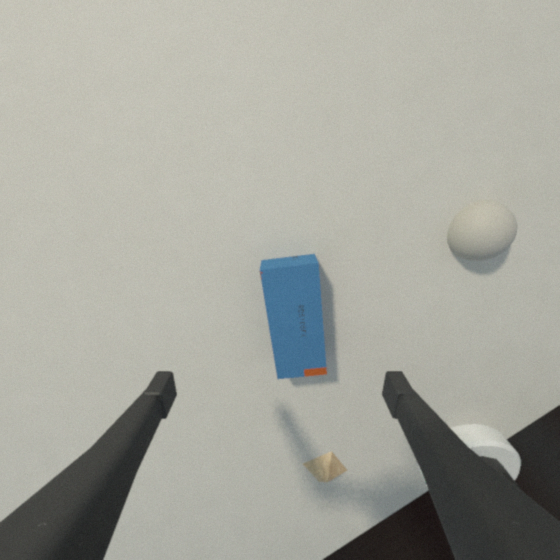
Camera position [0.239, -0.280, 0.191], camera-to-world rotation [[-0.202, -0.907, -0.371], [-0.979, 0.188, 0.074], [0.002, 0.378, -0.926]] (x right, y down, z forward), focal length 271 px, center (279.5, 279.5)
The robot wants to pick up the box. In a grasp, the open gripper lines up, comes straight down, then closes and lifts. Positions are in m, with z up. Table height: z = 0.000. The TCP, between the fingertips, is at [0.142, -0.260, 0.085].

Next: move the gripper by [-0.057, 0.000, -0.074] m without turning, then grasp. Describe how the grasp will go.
It's held firmly, and lifts cleanly.

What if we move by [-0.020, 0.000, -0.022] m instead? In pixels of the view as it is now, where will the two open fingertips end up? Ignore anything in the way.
[199, 382] and [372, 382]

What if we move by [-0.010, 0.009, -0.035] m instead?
[186, 357] and [349, 357]

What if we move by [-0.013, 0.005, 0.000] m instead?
[174, 403] and [375, 403]

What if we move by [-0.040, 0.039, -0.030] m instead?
[157, 404] and [312, 404]
